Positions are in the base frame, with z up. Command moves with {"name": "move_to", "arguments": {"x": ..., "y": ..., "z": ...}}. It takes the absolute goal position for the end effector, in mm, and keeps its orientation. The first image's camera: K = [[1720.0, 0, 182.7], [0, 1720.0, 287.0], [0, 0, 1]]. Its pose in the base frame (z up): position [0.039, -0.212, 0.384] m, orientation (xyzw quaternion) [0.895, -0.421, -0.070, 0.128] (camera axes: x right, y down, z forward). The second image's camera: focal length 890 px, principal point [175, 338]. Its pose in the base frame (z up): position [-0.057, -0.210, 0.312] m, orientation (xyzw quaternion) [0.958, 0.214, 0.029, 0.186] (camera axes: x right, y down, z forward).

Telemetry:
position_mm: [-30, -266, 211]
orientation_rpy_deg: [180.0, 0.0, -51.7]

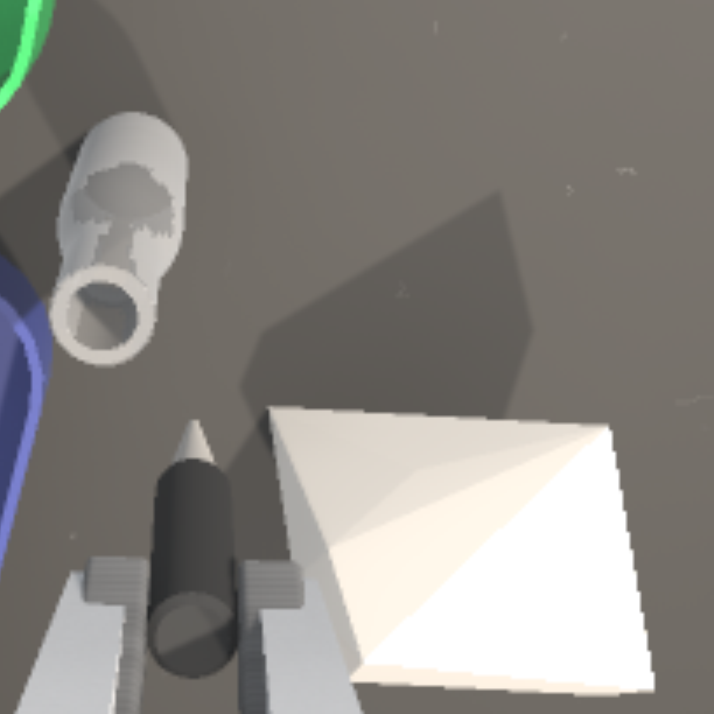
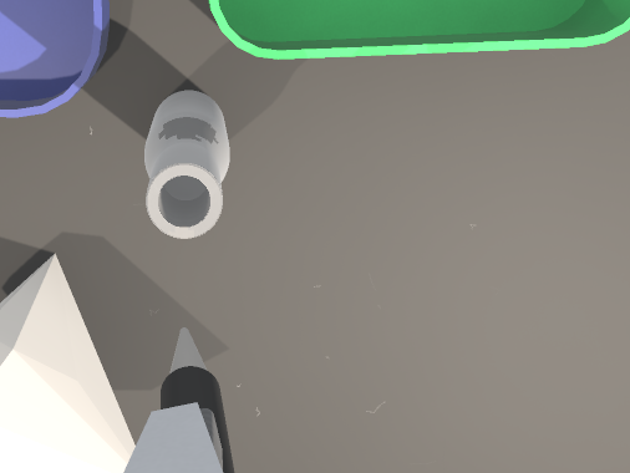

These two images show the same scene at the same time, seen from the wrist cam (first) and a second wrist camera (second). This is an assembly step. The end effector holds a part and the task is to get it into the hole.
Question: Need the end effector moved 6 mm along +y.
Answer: {"name": "move_to", "arguments": {"x": -30, "y": -260, "z": 211}}
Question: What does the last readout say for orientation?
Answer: [180.0, 0.0, -51.7]
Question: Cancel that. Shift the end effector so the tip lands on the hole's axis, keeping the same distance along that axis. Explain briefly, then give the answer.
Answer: Now at [-30, -266, 211]
Move by [-7, 14, 0]
x: -30 - 7 = -37
y: -266 + 14 = -252
z: 211 + 0 = 211
Final answer: {"name": "move_to", "arguments": {"x": -37, "y": -252, "z": 211}}
